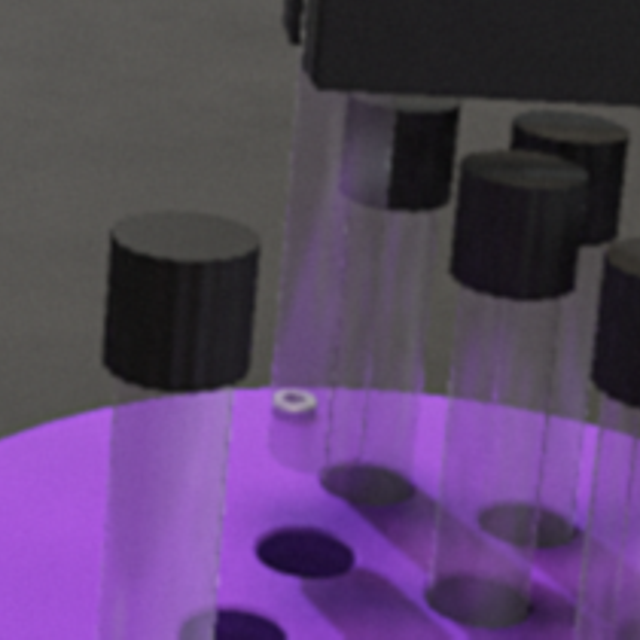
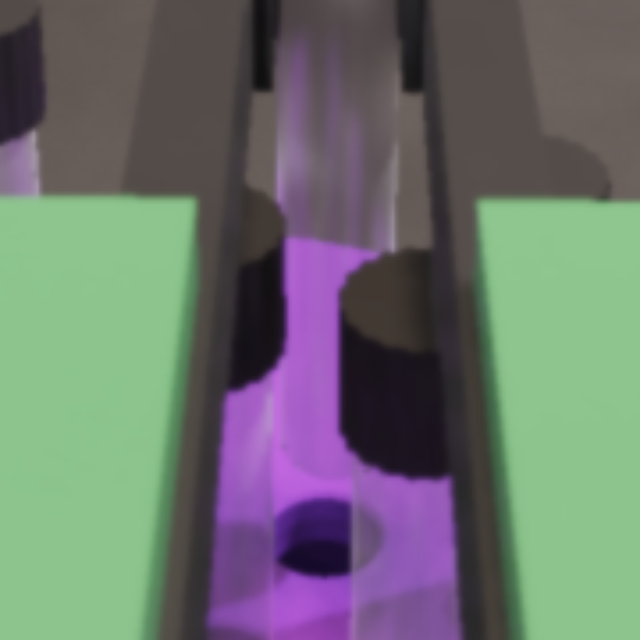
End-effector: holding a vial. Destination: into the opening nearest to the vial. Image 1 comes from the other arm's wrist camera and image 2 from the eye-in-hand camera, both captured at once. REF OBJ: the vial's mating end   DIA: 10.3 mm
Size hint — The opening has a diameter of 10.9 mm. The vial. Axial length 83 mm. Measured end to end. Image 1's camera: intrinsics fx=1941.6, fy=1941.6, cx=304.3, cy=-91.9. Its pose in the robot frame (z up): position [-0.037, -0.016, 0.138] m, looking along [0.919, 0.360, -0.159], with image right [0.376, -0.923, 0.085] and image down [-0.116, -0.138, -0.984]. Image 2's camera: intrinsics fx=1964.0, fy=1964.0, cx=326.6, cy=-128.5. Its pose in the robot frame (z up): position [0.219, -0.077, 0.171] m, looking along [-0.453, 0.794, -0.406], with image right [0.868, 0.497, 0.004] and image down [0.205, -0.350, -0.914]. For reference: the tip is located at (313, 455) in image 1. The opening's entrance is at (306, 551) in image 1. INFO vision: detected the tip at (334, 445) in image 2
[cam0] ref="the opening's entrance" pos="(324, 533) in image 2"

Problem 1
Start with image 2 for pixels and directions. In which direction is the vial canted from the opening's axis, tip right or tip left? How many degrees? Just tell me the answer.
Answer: 0°

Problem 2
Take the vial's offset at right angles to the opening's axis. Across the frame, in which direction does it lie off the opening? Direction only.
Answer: right

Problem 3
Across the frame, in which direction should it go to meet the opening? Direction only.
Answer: left
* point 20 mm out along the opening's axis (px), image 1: (322, 375)
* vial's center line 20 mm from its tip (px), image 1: (330, 276)
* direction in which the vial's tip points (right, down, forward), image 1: [-0.08, 0.98, 0.16]
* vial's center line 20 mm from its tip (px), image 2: (336, 266)
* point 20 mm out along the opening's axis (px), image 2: (324, 362)
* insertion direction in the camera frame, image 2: [0.00, 0.91, 0.41]
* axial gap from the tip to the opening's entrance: 10.5 mm
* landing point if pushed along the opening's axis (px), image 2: (334, 533)
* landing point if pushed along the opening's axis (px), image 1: (305, 547)

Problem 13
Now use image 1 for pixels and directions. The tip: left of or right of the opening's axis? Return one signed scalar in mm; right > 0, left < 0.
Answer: -0.1
